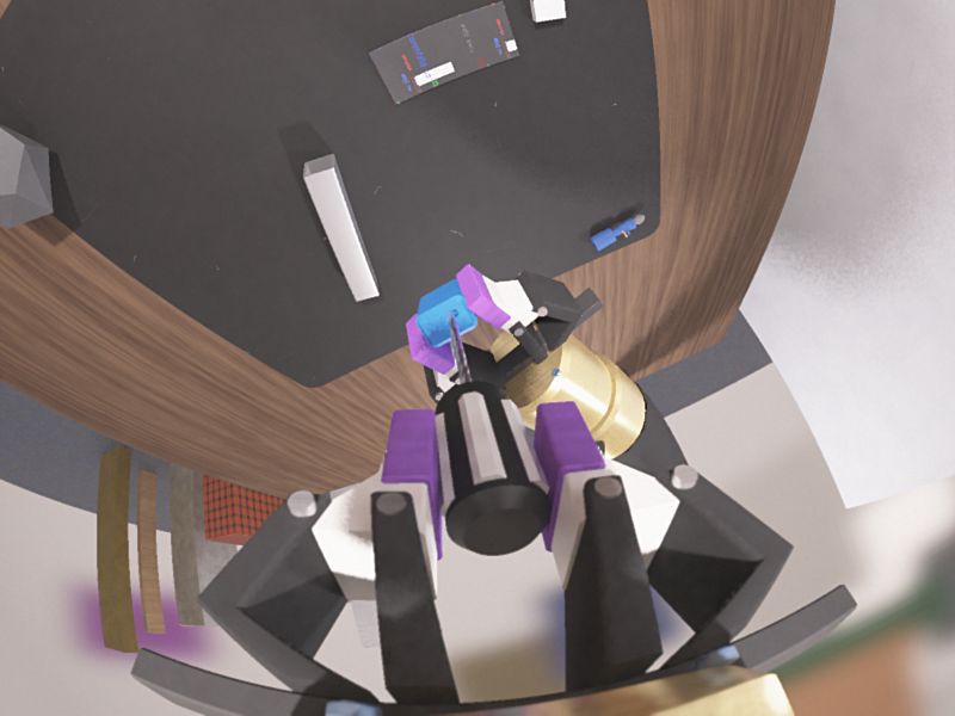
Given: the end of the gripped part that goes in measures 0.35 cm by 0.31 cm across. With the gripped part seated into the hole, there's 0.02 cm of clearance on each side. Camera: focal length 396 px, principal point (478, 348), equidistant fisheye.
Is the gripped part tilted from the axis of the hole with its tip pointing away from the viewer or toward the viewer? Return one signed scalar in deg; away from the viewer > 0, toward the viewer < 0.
-1
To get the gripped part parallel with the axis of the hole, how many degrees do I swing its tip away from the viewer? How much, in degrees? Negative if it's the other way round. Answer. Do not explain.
+1
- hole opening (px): (454, 313)
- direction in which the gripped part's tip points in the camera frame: [-0.14, -0.43, 0.89]
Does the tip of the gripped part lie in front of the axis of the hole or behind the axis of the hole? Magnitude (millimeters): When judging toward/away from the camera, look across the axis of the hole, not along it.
in front, 0.5 mm
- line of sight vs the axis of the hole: 20°
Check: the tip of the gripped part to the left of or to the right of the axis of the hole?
left
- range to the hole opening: 17.6 cm
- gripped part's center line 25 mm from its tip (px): (455, 335)
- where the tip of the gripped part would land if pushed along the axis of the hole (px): (450, 312)
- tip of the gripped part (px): (450, 312)
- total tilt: 4°
